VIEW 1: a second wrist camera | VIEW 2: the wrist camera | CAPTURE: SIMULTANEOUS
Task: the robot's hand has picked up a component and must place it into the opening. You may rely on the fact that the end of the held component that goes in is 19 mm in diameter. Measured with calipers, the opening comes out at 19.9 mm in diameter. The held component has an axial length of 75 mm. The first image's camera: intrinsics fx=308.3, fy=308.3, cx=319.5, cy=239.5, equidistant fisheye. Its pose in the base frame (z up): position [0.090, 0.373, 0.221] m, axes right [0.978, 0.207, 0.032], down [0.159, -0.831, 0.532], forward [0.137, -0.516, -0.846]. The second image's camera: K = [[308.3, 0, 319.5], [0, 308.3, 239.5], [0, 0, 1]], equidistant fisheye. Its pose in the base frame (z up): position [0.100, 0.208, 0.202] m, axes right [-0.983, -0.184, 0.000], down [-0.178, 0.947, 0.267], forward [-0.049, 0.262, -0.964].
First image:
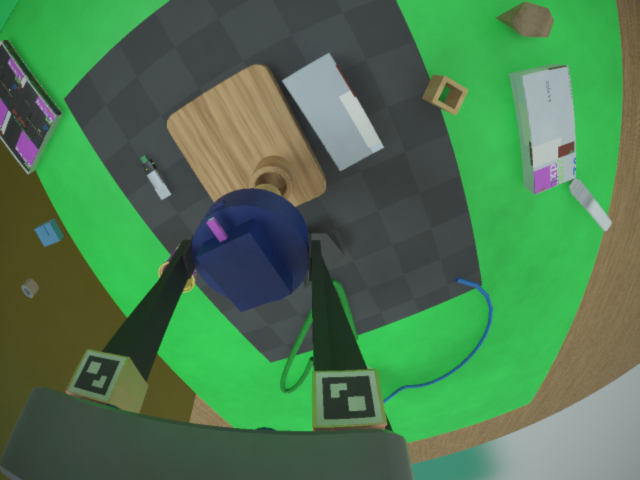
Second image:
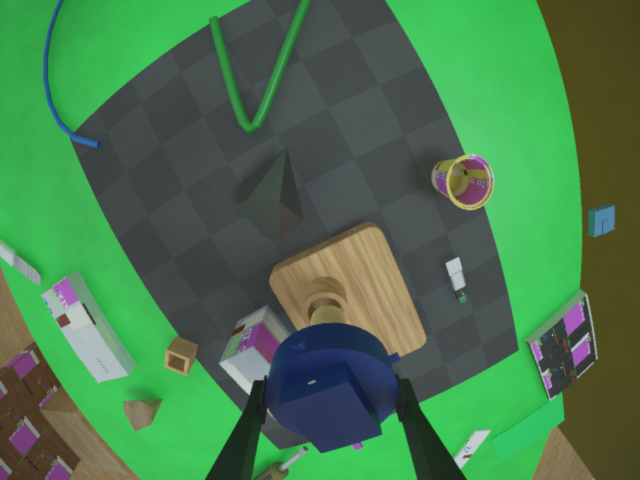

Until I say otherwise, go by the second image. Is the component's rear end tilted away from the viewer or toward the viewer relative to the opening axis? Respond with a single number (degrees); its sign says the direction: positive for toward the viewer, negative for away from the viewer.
0
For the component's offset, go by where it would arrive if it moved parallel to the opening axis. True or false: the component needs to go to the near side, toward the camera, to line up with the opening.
False
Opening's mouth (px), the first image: (270, 187)
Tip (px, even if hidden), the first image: (266, 197)
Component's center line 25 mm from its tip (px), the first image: (260, 217)
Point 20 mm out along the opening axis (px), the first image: (266, 200)
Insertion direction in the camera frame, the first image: [-0.03, -0.53, 0.85]
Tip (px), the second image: (328, 319)
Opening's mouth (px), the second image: (325, 313)
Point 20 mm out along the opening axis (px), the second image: (326, 331)
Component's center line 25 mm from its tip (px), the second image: (329, 345)
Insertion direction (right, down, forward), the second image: [0.00, -0.27, 0.96]
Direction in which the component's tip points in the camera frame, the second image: [0.00, -0.27, 0.96]
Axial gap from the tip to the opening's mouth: 11.1 mm
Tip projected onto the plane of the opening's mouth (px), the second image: (327, 310)
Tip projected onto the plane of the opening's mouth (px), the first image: (268, 190)
